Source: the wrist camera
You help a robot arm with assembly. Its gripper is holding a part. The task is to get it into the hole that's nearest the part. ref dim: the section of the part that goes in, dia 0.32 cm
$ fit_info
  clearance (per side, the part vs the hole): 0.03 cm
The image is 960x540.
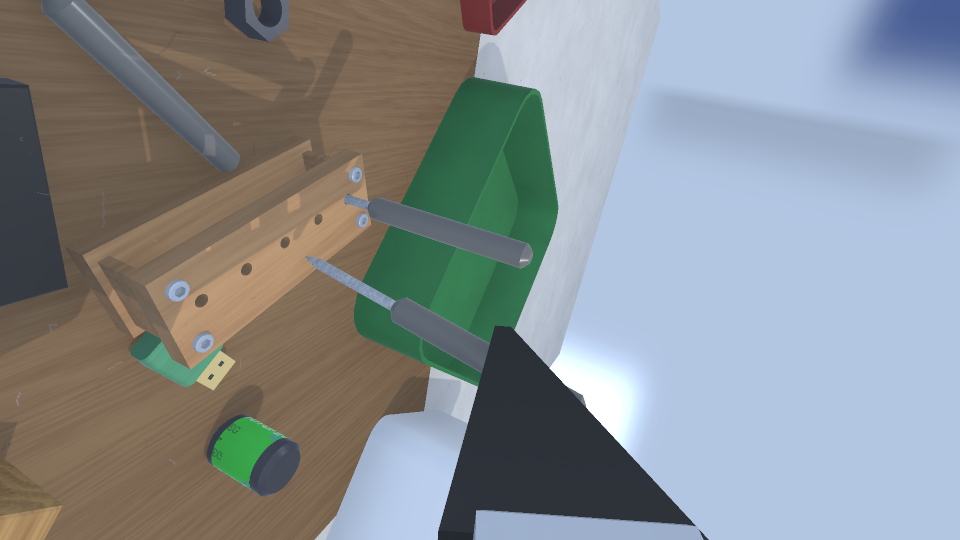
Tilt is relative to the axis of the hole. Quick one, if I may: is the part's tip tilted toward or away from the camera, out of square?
Toward
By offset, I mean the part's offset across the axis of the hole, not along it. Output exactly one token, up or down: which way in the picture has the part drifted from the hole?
down
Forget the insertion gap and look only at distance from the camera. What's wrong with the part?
Too far from the camera.
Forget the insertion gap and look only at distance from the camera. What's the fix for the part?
Move it toward the camera.
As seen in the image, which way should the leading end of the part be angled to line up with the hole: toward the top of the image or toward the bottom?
bottom
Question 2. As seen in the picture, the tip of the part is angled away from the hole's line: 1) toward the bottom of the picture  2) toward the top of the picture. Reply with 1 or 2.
2
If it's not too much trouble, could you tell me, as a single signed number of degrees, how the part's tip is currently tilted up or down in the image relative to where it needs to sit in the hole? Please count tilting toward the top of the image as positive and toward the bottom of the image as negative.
+7°
